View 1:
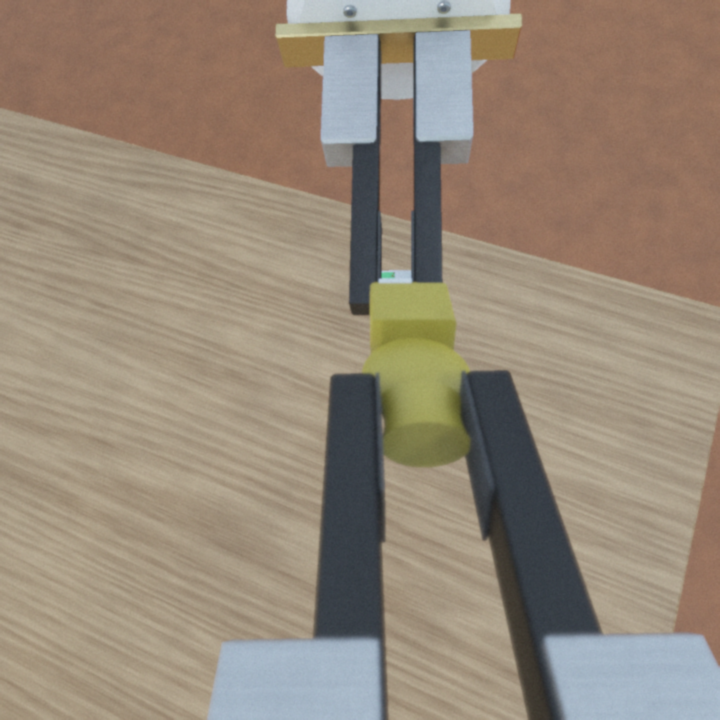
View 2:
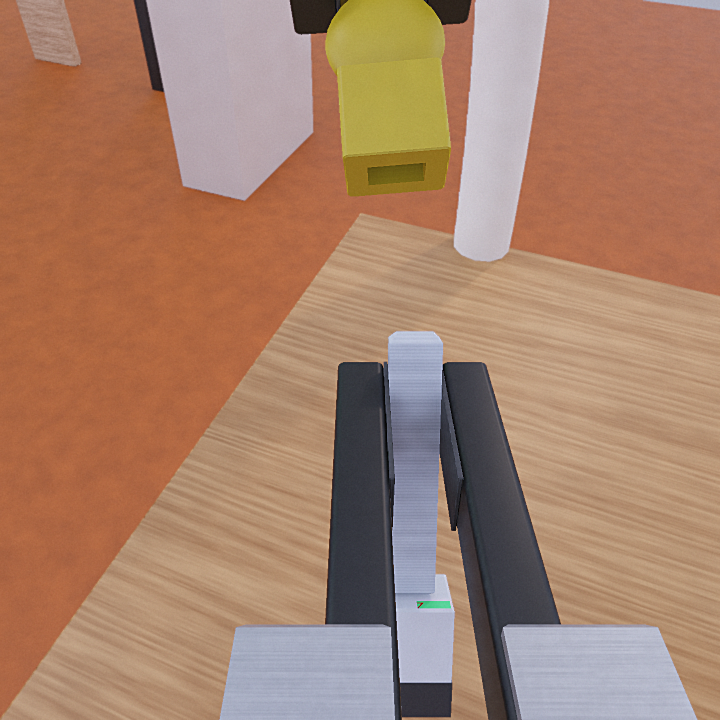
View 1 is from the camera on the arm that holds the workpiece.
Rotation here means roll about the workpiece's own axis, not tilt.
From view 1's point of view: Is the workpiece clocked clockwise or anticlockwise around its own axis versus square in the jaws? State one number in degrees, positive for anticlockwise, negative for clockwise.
-2

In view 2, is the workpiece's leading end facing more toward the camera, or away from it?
toward
